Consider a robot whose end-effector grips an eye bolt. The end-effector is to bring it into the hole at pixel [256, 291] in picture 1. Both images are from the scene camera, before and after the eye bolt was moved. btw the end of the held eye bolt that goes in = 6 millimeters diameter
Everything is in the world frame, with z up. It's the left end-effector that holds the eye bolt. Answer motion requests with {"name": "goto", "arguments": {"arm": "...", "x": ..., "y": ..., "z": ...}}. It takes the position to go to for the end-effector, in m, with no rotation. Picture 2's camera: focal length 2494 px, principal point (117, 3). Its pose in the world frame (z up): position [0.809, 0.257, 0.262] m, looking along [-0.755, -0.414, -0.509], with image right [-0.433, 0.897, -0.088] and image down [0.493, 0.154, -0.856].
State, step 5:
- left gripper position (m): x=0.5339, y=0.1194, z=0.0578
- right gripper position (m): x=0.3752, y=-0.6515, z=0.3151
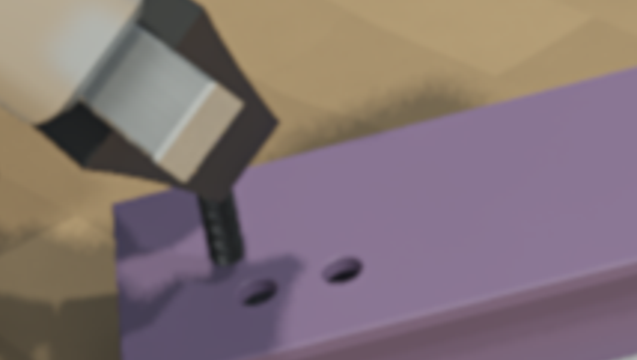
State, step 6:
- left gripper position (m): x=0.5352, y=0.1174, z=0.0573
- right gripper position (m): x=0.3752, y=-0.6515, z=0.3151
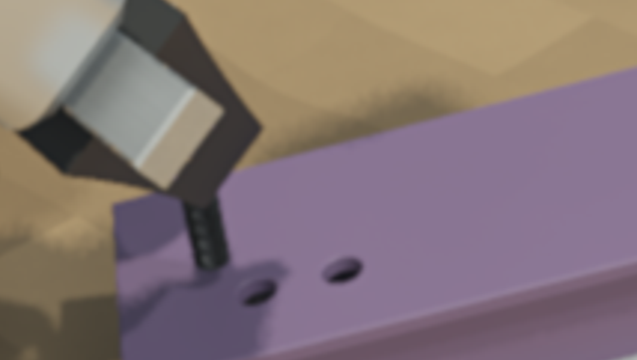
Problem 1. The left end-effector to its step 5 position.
{"name": "goto", "arguments": {"arm": "left", "x": 0.5339, "y": 0.1194, "z": 0.0578}}
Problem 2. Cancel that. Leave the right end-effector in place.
{"name": "goto", "arguments": {"arm": "right", "x": 0.3752, "y": -0.6515, "z": 0.3151}}
